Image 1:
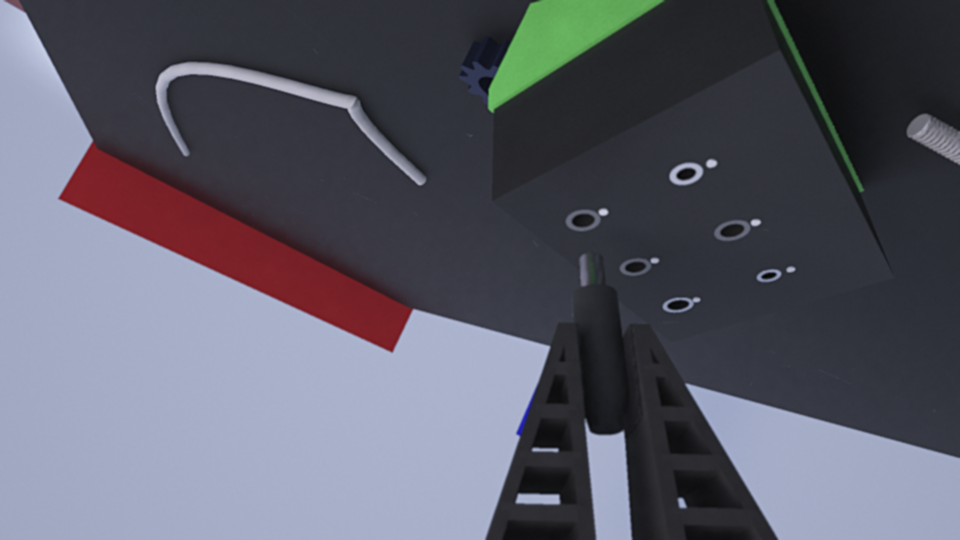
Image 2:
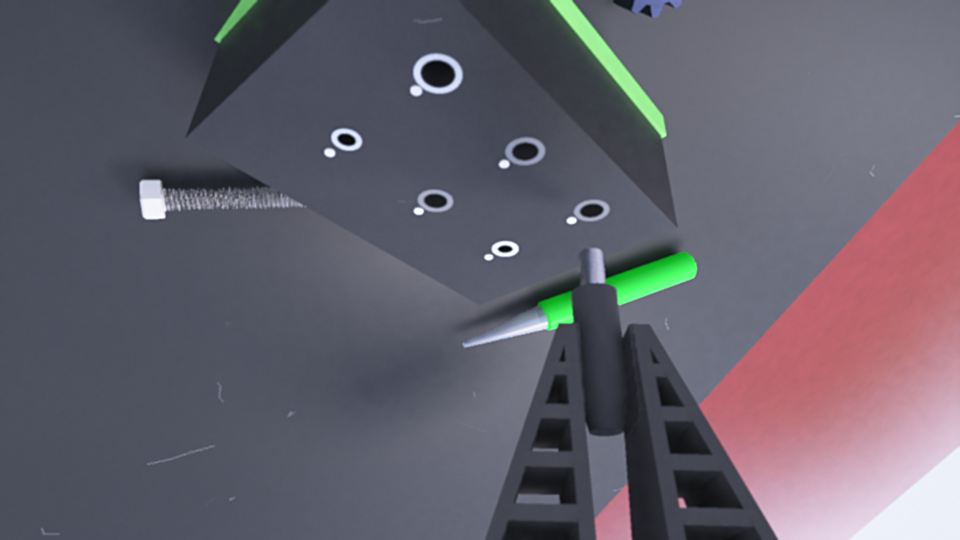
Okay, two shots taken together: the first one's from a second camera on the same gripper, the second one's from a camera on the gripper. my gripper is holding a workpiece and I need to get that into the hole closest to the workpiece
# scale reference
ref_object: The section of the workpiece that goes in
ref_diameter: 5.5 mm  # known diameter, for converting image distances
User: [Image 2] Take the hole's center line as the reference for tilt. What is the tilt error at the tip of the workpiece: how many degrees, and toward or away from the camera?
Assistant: 1.7° toward the camera

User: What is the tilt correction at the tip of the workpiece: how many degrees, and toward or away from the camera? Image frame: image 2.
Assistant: 1.7° away from the camera

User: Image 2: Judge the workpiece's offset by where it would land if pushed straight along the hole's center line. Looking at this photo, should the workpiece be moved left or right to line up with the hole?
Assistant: It should be moved right.
